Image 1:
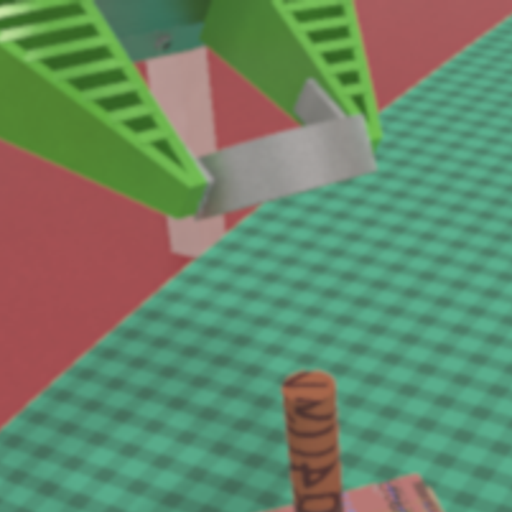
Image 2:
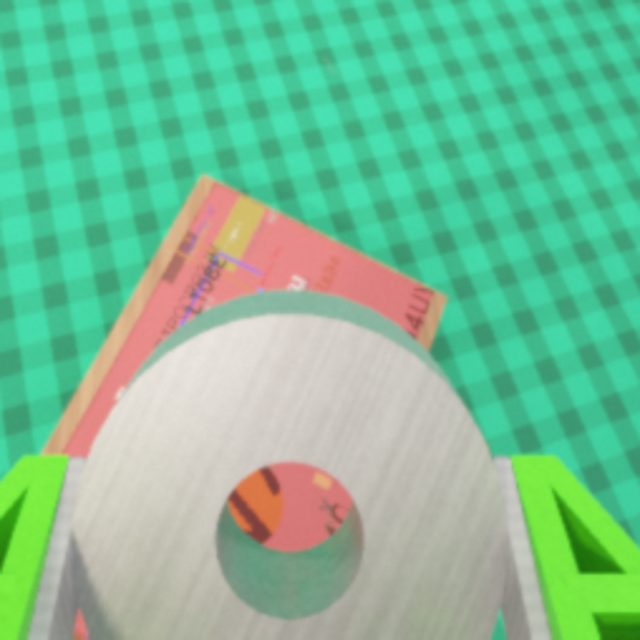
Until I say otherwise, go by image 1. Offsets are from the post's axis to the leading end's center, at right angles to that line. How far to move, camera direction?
2.7 mm toward the camera.

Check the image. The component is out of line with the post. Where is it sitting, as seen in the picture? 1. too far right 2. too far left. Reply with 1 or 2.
2

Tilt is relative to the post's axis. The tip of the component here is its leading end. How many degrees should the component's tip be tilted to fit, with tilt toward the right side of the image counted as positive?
-11°

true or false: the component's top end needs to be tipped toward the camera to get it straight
true

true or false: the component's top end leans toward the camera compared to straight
false
